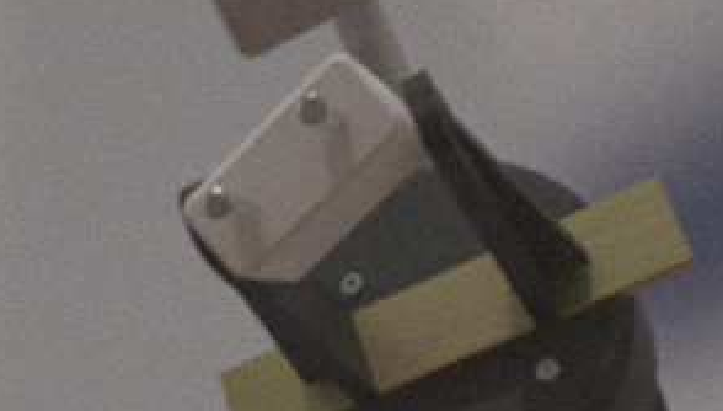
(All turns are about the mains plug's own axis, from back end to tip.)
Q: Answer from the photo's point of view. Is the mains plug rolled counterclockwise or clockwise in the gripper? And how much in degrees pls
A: counterclockwise, 19 deg
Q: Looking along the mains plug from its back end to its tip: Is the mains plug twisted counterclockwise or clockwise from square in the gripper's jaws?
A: clockwise
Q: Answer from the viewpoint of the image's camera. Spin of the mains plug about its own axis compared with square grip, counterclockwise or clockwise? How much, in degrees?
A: counterclockwise, 19 deg
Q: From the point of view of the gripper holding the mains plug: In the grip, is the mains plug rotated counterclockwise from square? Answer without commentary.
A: no
